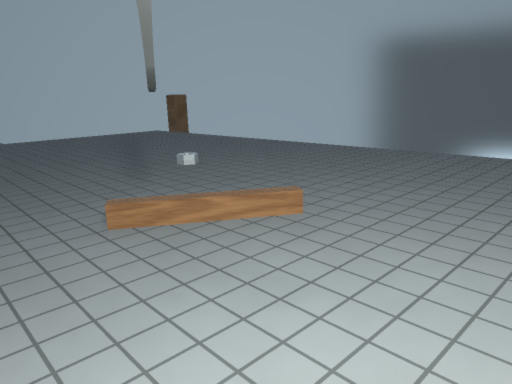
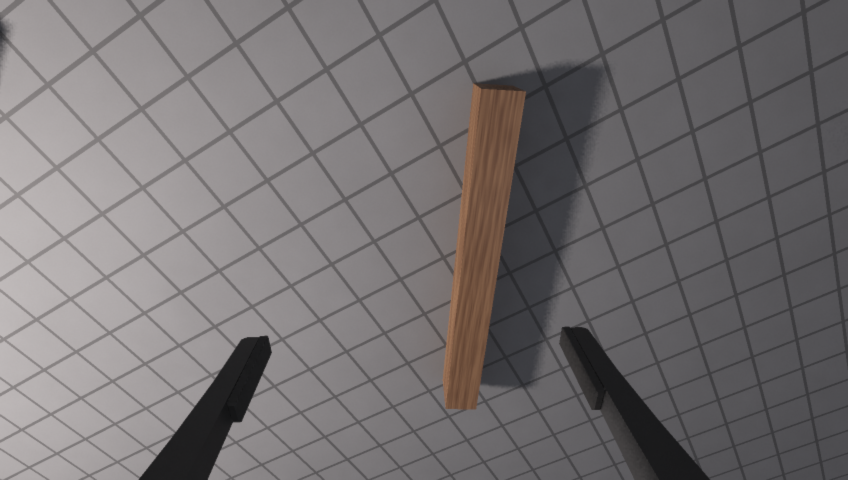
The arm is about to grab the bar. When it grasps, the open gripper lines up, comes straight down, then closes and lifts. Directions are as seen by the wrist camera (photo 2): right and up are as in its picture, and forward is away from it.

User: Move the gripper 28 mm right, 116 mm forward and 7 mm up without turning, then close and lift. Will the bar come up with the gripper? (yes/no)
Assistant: no

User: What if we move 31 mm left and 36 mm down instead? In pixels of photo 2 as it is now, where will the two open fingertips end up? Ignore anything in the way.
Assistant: (162, 465) and (454, 454)

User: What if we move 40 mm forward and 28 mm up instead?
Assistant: (308, 246) and (526, 240)
